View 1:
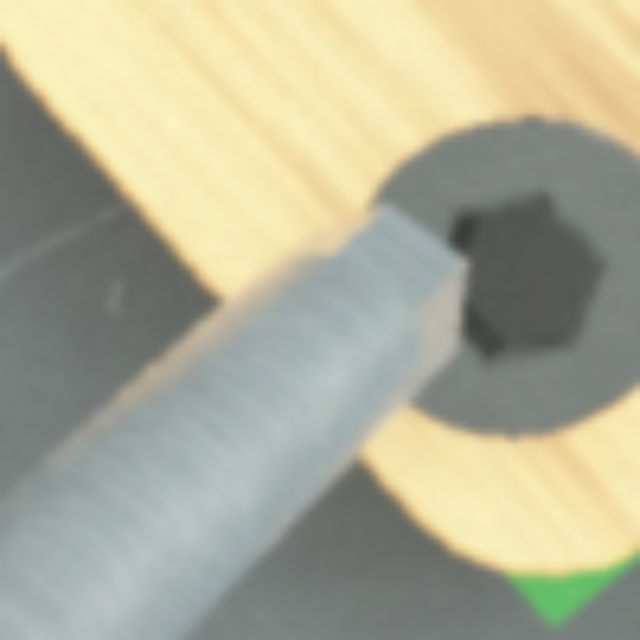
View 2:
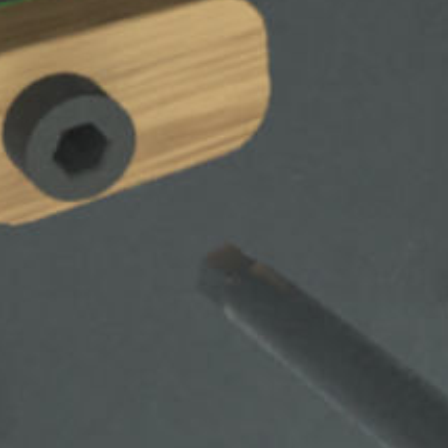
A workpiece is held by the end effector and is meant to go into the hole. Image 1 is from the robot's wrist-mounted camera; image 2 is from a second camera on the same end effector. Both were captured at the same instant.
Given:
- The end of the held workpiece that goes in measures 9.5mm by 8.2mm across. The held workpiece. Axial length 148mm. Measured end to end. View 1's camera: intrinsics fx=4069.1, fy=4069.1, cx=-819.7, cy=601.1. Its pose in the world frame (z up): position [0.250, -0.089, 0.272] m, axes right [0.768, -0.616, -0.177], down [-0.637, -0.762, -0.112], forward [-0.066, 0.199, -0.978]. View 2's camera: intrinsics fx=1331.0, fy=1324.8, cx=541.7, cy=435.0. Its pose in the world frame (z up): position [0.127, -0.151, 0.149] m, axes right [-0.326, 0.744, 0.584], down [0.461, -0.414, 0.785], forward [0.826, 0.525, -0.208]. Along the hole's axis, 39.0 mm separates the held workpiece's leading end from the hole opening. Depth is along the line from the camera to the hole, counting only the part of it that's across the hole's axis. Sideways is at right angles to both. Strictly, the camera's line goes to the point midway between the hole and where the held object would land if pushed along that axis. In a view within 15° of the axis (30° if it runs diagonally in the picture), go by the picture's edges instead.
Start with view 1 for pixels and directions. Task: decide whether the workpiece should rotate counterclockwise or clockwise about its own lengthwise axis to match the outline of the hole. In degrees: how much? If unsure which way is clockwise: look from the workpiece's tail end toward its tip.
clockwise, 10.4 degrees
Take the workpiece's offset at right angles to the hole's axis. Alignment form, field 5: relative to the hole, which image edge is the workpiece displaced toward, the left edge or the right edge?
Left edge
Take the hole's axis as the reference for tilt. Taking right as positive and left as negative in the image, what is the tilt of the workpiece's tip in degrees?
6.8°
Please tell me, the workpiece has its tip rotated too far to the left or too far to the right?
Too far to the right.
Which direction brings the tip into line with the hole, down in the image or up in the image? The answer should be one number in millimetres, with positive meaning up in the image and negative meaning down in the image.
-1.1
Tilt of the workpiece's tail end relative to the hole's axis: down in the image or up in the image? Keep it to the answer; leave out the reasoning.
down
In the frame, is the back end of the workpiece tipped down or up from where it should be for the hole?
down
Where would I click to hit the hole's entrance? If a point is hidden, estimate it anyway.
(510, 279)
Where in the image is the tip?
(382, 290)
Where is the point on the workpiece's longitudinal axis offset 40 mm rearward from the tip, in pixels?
(109, 551)
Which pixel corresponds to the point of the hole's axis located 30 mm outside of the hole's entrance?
(430, 305)
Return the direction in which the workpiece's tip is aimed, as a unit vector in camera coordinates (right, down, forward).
[0.52, -0.34, 0.78]
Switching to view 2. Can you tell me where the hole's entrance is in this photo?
(82, 149)
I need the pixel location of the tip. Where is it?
(223, 272)
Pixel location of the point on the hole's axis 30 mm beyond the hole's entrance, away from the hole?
(182, 244)
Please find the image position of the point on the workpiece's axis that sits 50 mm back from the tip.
(401, 410)
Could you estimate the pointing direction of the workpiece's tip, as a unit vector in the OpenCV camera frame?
[-0.59, -0.42, 0.69]
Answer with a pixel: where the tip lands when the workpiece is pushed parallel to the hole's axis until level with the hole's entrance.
(91, 147)
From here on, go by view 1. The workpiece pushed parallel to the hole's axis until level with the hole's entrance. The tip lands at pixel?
(492, 260)
